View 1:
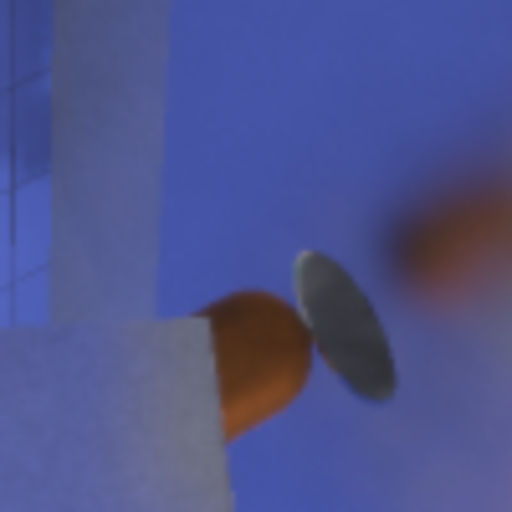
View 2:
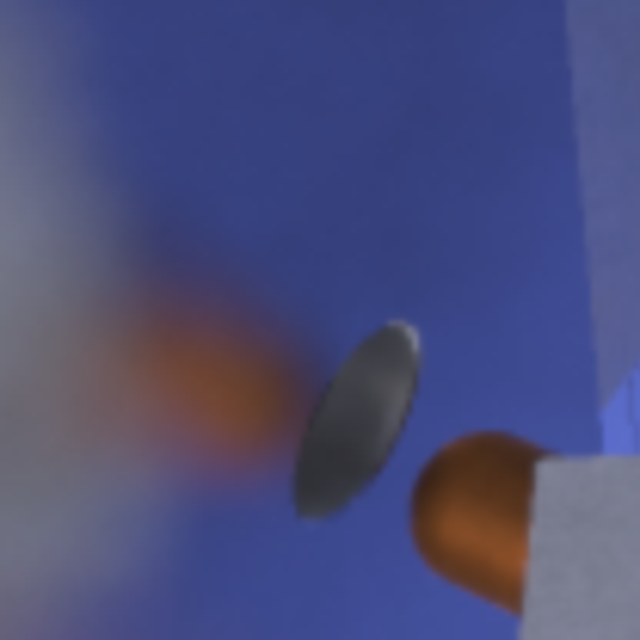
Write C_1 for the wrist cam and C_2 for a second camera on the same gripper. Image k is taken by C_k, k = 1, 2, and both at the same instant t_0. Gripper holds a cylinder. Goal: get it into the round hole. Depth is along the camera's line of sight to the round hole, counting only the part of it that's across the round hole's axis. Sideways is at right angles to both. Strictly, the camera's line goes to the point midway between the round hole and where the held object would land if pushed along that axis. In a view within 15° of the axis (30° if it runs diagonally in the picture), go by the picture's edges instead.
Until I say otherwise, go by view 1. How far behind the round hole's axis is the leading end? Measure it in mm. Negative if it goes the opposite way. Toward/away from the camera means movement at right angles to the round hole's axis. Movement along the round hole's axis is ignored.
-2

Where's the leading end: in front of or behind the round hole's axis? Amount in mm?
2 mm in front
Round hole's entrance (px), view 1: (343, 327)
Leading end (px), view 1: (300, 325)
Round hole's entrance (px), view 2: (358, 423)
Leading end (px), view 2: (423, 480)
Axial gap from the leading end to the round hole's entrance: 2 mm
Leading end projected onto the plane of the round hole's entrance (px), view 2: (366, 453)
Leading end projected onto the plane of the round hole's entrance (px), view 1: (344, 299)

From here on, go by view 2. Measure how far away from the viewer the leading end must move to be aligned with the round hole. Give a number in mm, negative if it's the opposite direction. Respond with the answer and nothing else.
-2

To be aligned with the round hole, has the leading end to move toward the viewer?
Yes

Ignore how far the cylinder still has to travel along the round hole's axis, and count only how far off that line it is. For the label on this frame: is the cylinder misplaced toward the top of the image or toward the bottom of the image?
Bottom

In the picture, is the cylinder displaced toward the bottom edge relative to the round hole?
Yes
